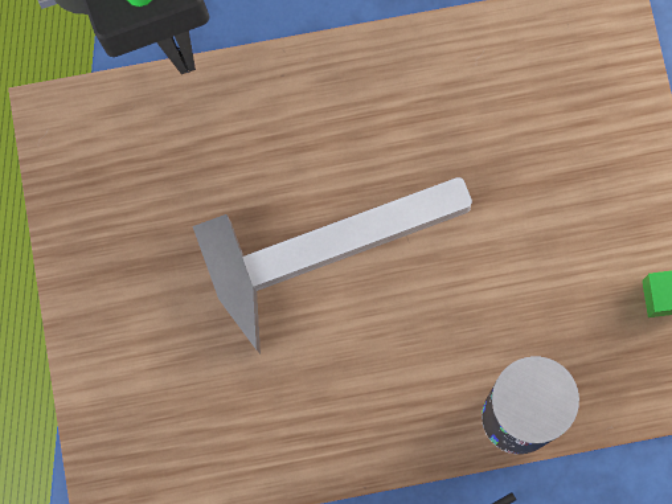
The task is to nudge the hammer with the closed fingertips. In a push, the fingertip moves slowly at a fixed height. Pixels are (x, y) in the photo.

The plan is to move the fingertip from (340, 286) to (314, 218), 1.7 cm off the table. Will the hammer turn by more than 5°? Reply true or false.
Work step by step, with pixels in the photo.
In the photo, it goes mostly up.
The center of mass is at (243, 270).
The push's line passes right of the center of mass.
Pushing up, right of the center of mass, turns it counterclockwise.
Answer: true
